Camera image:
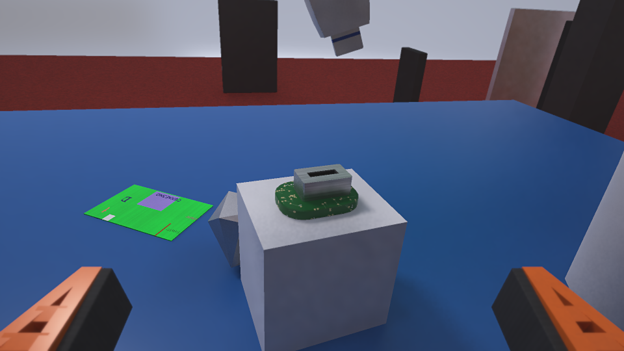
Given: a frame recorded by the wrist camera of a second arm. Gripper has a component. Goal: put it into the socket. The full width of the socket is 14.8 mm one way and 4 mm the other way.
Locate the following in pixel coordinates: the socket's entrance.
(322,173)
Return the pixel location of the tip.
(349,52)
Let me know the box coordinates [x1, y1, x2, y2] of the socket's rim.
[308, 169, 337, 176]
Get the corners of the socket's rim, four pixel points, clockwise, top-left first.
(308,173), (334,169), (337,173), (310,176)
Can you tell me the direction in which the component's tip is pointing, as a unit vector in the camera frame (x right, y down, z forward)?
[0.28, 0.88, 0.39]
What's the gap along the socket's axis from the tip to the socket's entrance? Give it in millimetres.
59.2 mm
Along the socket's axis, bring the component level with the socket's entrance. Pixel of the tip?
(338,168)
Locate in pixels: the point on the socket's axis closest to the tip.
(332,53)
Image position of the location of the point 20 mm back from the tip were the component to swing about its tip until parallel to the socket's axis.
(354,4)
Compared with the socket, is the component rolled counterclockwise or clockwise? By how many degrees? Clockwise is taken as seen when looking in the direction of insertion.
Clockwise, 11°
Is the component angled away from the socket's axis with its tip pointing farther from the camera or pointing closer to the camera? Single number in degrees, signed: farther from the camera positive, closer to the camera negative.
-2
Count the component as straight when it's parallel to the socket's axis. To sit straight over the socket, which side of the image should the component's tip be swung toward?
Left
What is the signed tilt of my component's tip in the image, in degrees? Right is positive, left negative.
20°
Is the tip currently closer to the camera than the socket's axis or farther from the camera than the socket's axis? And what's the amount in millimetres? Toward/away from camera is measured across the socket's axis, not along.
Farther, 7.1 mm
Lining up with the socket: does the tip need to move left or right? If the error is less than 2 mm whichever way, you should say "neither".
Left
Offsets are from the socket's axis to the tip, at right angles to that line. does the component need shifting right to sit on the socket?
no
